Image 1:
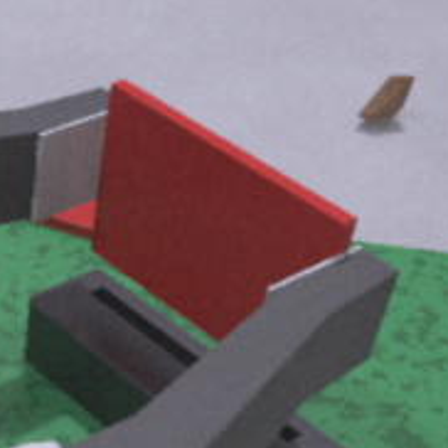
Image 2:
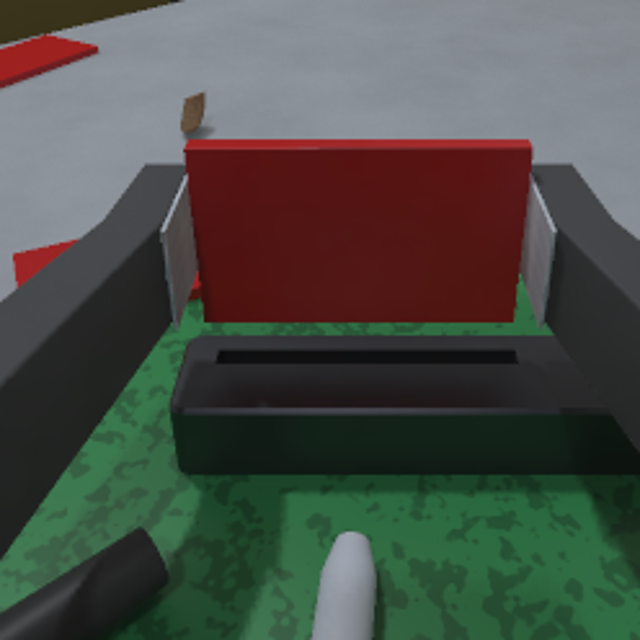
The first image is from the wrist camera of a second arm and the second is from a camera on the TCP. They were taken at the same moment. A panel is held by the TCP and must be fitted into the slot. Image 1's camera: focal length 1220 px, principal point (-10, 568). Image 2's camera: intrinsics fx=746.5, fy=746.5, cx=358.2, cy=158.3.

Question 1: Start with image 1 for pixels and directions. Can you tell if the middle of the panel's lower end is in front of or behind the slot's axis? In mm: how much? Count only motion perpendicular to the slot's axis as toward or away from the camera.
behind, 1 mm
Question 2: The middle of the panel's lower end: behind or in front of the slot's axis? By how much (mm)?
behind, 1 mm
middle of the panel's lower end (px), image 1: (191, 316)
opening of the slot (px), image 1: (189, 359)
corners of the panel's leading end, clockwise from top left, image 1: (90, 250), (102, 245), (306, 391), (293, 397)
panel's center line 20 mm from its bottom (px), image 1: (206, 243)
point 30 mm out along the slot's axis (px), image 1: (211, 253)
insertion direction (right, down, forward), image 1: [-0.04, 0.67, 0.74]
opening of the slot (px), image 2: (366, 356)
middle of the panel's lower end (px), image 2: (359, 317)
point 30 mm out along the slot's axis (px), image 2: (367, 249)
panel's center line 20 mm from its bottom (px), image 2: (358, 243)
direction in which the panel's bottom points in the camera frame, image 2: [0.00, 0.89, 0.45]
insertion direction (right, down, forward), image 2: [0.00, 0.89, 0.45]
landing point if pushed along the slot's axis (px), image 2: (359, 356)
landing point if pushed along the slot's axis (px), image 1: (183, 355)
